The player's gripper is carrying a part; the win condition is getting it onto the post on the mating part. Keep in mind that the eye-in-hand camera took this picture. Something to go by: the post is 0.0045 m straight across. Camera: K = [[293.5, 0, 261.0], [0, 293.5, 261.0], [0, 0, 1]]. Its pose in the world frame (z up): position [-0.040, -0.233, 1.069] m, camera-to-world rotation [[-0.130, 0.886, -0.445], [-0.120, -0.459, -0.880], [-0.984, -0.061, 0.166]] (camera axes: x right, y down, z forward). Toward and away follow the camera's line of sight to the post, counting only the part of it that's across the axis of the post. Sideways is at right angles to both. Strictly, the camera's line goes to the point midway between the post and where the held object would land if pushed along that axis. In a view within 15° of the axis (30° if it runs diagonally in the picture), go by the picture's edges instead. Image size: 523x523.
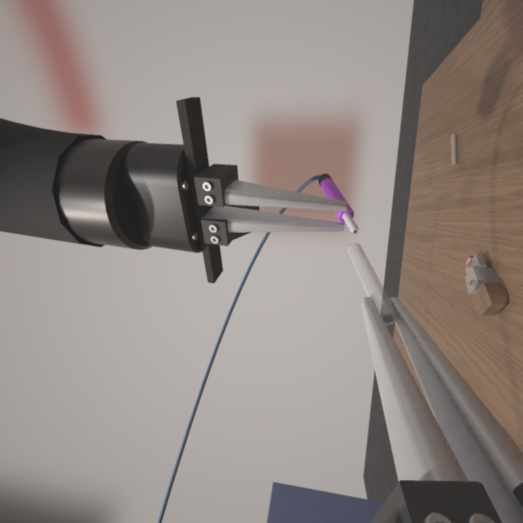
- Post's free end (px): (355, 231)
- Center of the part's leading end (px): (354, 248)
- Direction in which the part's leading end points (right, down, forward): [-0.02, -0.59, 0.80]
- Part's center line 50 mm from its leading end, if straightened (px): (390, 315)
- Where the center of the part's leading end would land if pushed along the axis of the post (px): (352, 245)

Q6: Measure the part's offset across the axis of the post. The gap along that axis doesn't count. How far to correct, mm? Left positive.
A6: -5 mm

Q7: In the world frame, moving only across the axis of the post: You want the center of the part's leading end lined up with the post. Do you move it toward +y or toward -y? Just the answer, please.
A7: +y

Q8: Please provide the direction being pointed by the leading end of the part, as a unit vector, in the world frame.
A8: [-0.88, -0.43, 0.19]

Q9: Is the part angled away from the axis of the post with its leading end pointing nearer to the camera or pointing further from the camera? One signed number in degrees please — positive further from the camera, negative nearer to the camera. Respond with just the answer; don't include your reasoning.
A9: -1

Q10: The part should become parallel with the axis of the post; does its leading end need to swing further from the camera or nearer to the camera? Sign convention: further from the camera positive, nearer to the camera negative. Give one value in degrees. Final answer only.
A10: 1

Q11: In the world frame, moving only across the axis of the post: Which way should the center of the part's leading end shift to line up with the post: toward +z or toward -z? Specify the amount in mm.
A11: -z, 1 mm

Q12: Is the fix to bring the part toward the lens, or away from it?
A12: Toward the lens, 7 mm.

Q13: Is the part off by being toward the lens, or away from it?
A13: Away from the lens, 7 mm.

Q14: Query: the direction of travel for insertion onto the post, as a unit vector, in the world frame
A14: [-0.86, -0.46, 0.20]

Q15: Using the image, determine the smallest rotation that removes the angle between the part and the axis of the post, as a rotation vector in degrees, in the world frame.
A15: [0, 1, 2]

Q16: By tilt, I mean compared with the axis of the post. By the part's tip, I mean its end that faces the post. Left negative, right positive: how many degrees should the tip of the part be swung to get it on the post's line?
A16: -2°

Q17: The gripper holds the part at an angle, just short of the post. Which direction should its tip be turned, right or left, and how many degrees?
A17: Left, 2 degrees
